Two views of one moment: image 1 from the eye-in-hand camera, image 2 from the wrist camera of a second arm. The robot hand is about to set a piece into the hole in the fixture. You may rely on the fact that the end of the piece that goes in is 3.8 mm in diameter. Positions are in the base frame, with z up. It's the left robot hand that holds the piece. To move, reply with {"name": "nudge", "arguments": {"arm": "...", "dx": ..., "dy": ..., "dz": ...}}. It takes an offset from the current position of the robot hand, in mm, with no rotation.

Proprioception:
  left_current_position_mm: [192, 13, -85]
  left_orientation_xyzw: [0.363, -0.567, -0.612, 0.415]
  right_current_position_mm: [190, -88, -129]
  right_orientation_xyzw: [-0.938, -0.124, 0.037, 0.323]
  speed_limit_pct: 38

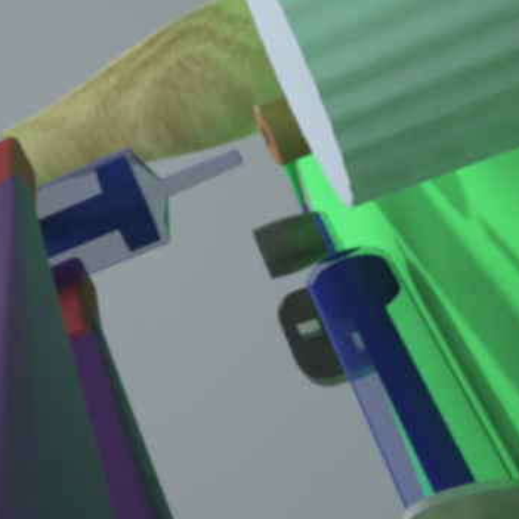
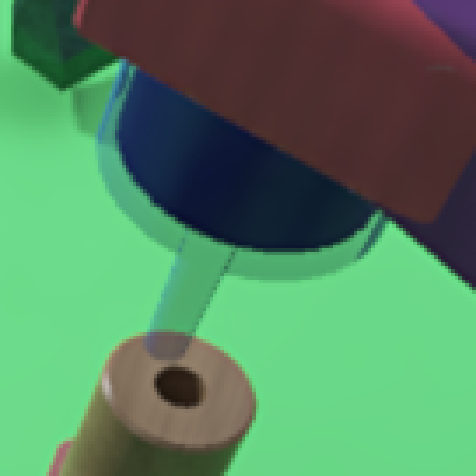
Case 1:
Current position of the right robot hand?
[190, -88, -129]

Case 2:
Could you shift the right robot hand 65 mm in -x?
{"name": "nudge", "arguments": {"arm": "right", "dx": -65, "dy": 0, "dz": 0}}
